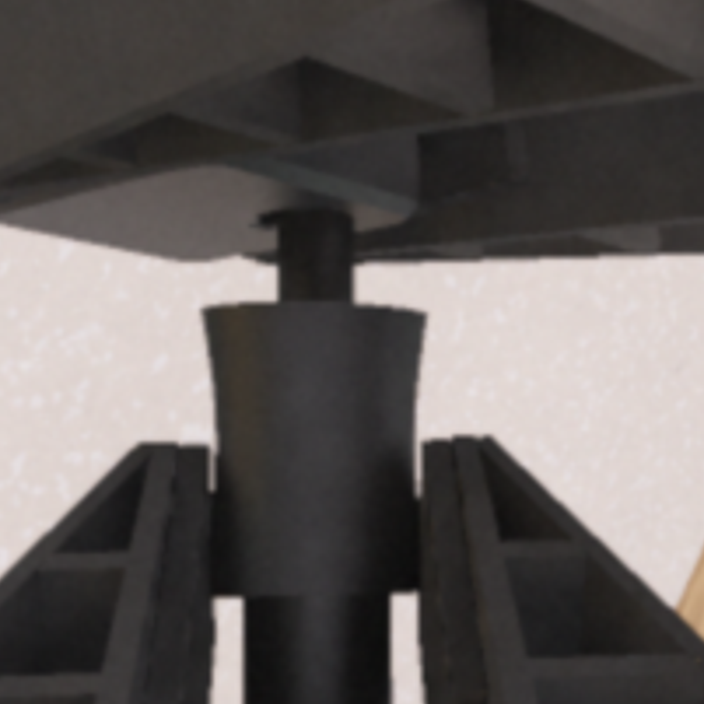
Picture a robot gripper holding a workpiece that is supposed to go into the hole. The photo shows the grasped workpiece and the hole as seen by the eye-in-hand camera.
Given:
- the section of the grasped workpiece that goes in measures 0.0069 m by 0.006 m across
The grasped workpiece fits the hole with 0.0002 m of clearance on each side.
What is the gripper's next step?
Roll the workpiece 34° clockwise, as seen from its tail end. Move the workpiece 1 mm left and 1 mm away from the camera. Then guide it straight in.
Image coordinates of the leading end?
(315, 217)
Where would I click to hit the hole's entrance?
(299, 219)
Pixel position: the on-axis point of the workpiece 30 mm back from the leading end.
(317, 627)
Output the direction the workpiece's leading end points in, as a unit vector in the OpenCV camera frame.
[-0.03, -0.97, 0.26]
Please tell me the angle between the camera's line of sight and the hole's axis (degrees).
76°
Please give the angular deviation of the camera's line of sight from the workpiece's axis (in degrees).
76°
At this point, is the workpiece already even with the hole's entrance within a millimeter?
Yes
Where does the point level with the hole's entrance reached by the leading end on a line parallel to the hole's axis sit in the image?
(315, 215)
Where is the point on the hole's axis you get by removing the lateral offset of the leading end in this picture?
(299, 221)
